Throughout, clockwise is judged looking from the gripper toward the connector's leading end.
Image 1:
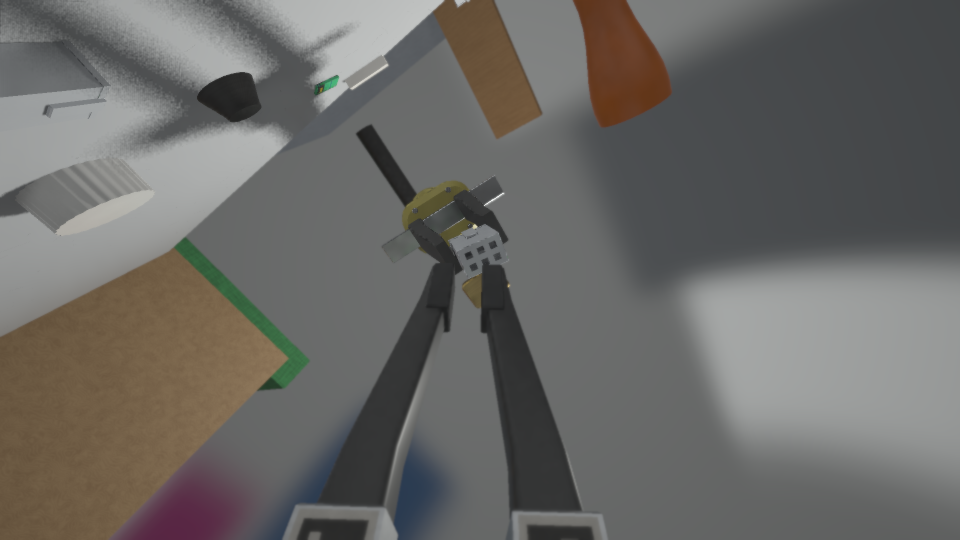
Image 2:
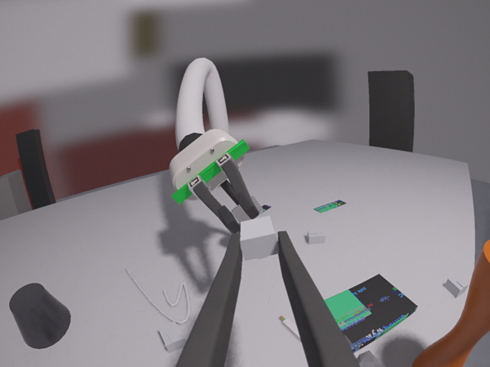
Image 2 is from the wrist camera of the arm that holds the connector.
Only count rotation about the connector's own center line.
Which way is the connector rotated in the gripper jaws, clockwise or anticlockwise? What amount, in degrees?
anticlockwise, 9 deg
